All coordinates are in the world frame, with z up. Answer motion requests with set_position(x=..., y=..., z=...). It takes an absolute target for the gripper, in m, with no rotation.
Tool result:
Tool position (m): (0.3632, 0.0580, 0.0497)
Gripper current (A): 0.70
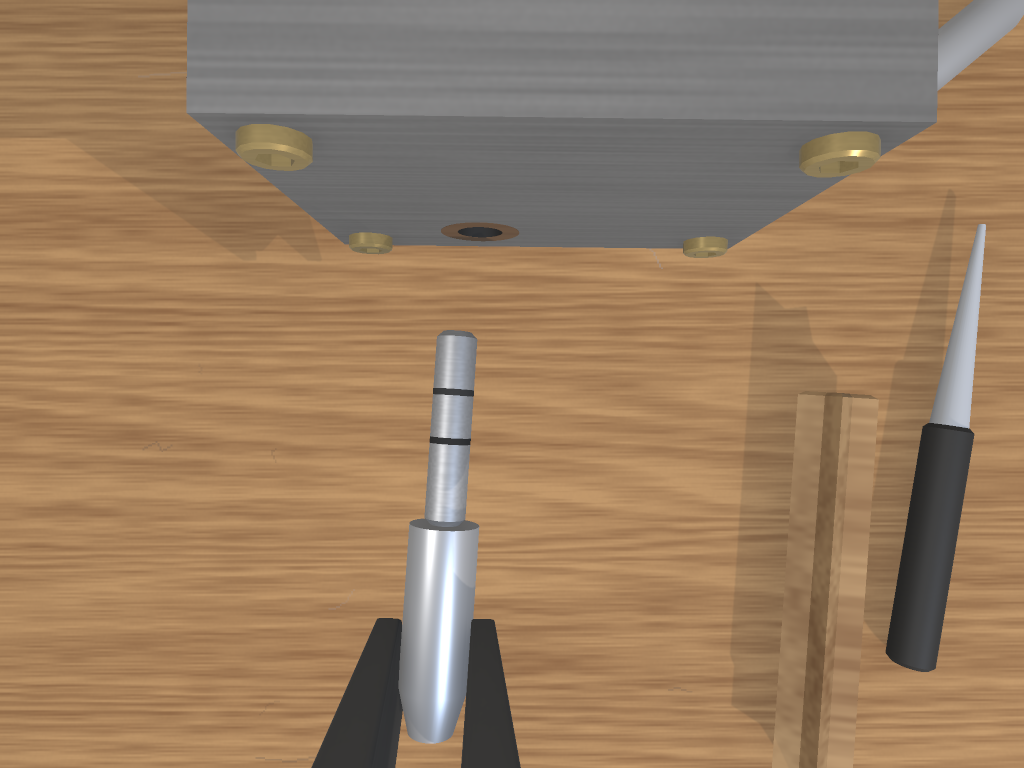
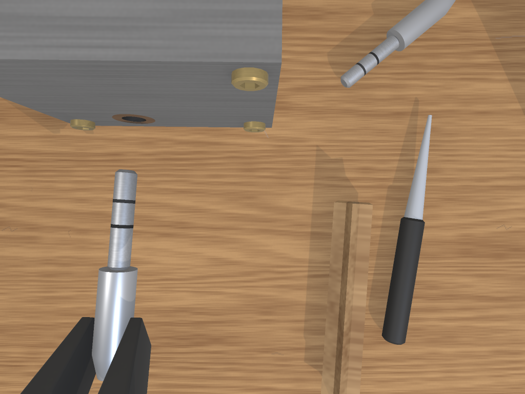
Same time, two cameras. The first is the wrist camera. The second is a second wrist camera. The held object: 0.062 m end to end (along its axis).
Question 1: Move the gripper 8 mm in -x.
set_position(x=0.3552, y=0.0580, z=0.0497)
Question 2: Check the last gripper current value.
0.70 A
